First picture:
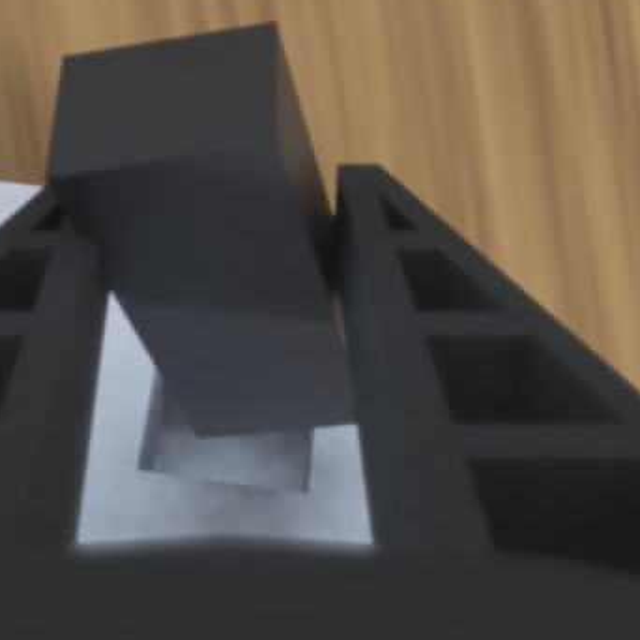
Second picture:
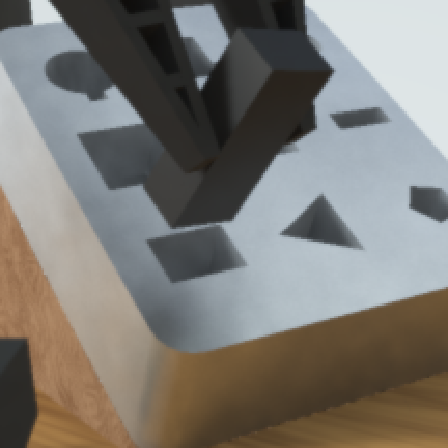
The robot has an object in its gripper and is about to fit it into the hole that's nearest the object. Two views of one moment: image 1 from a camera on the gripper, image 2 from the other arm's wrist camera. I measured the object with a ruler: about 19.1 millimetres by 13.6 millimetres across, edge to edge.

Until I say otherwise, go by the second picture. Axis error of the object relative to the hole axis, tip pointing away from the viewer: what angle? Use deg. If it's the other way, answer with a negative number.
-3
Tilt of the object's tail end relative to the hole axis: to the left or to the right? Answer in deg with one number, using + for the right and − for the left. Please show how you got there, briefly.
Tip at (187, 204)
30 mm back along its center line: (247, 111)
If it were straight, that would be at (210, 103)
The difference has a component of 37.2 px to the right
At about 4.57 px/mm, that's 37.2 / 4.57 = 8.1 mm
Its tail end leans asin(8.1 / 30) = 16° that way, so its tip points to the left
Answer: 16
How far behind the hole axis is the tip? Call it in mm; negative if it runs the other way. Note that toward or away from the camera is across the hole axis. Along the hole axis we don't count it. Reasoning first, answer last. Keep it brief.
The second picture: tip at (187, 204), hole at (196, 252)
The first picture: tip at (281, 376), hole at (230, 419)
Let g be the gap along the axis, d the offset away from the second picture's camera, and s the offset to the right in the second picture
s ≈ -4.8 mm
In the second picture it looks 10.6 mm out along the axis: 0.73 g + 0.68 d + 0.01 s = 10.6
In the first picture it looks 4.8 mm out along the axis: 0.32 g - 0.71 d + 0.63 s = 4.8
Solving: g = 17.5 mm, d = -3.1 mm
Answer: -3.1
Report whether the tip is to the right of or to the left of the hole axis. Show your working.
Tip at (187, 204), hole at (196, 252)
Gap along the axis ≈ 17.5 mm
Pushed straight in, it lands at (175, 257)
Its miss has a component of 19.4 px to the left
Scale that way ≈ 4.04 px/mm
Offset = 19.4 / 4.04 = 4.8 mm
Answer: left
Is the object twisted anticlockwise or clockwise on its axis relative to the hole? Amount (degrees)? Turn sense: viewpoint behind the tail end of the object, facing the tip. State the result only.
anticlockwise, 8 degrees
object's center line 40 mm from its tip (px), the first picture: (188, 157)
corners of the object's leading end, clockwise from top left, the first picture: (201, 332), (362, 314), (369, 423), (198, 440)
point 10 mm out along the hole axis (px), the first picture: (230, 392)
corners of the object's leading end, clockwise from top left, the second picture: (142, 187), (203, 181), (231, 221), (170, 229)
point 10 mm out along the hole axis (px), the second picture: (203, 223)
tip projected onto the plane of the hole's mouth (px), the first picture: (275, 425)
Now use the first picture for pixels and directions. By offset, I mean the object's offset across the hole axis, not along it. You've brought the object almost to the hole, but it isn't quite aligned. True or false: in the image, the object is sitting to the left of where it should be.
False
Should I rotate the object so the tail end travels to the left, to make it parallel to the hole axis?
no
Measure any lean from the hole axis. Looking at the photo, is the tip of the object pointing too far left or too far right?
It's pointing too far right.
